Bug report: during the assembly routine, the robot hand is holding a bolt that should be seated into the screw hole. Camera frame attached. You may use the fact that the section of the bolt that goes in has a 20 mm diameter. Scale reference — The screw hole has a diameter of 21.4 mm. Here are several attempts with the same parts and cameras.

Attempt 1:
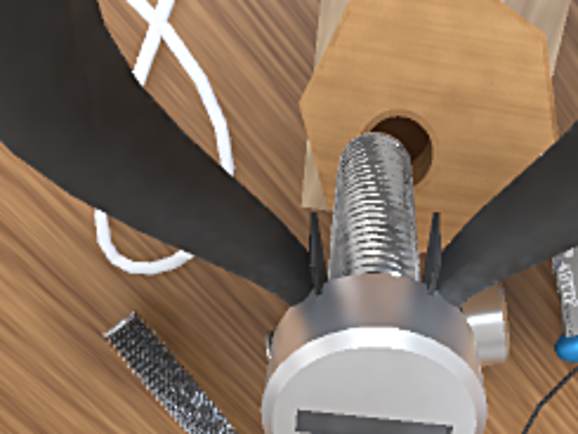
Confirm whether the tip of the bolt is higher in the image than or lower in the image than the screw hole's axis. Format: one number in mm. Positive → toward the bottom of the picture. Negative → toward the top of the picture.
-1
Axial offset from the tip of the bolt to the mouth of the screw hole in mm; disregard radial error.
Hard to tell from nearly end-on: about 27 to 52 mm. A look from the side would help.

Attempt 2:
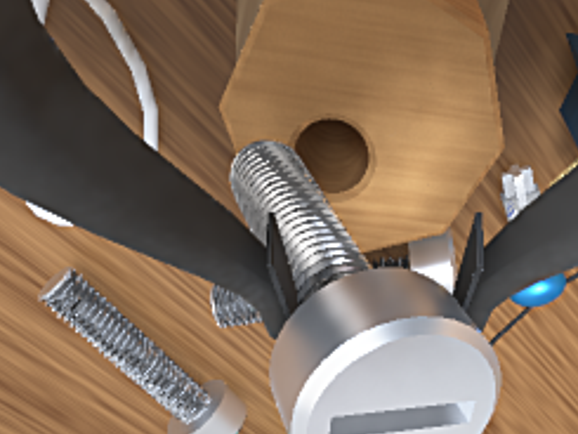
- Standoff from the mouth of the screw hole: 15 mm

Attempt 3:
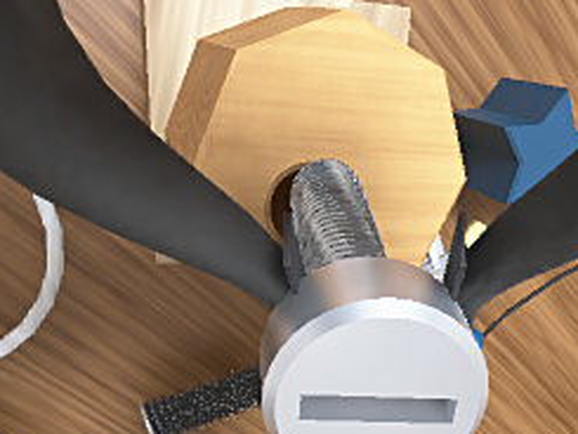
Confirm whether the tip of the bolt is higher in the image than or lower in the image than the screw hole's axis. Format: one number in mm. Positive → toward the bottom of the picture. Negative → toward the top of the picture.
-4
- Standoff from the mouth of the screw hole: 2 mm

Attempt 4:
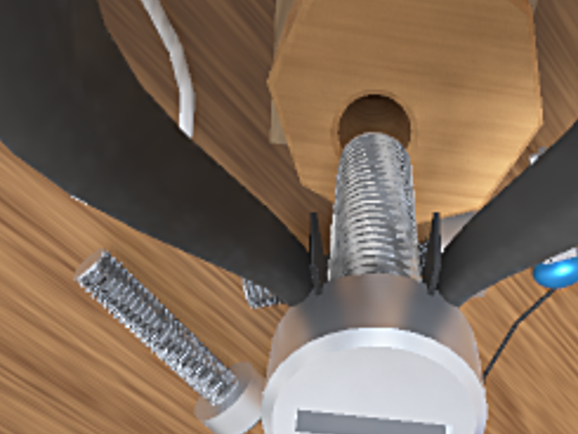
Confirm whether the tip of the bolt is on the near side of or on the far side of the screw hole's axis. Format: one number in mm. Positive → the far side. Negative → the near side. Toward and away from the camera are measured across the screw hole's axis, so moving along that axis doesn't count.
0
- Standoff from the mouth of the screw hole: 22 mm

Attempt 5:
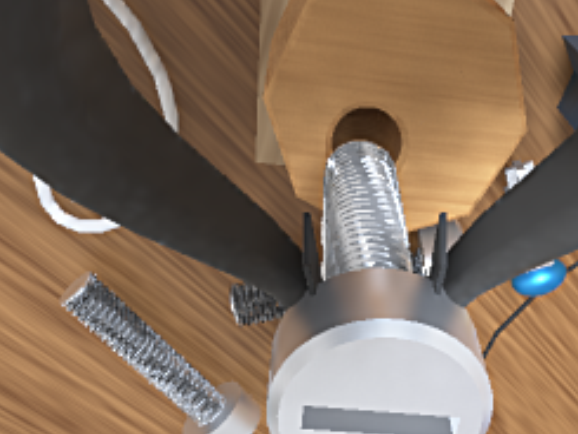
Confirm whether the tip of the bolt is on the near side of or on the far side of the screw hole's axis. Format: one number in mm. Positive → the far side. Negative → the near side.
-3
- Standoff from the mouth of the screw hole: 28 mm

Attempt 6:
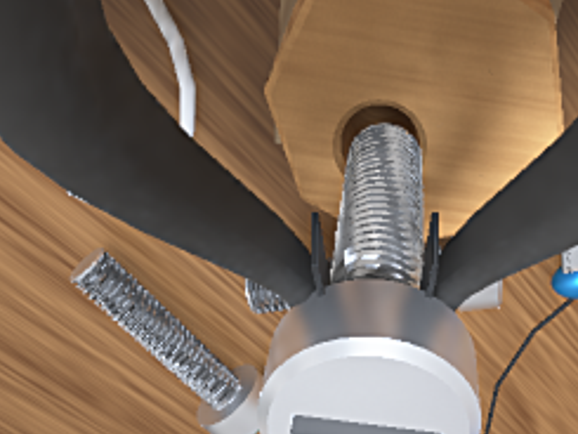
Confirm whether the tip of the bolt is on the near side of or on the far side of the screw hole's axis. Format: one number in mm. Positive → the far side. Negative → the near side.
1
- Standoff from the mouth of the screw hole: 3 mm

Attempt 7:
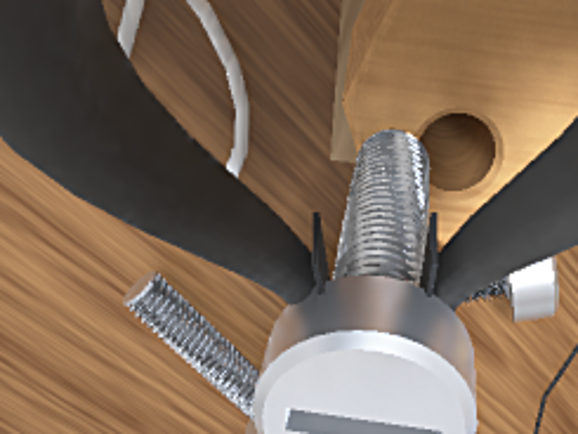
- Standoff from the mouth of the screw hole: 3 mm

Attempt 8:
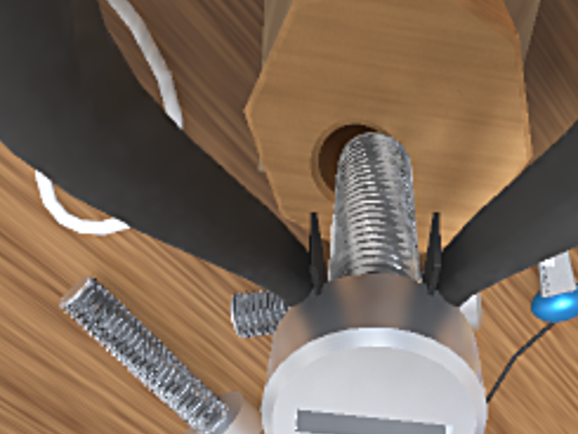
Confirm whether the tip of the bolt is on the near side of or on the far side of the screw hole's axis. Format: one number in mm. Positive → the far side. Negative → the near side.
-3
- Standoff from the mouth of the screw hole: 7 mm
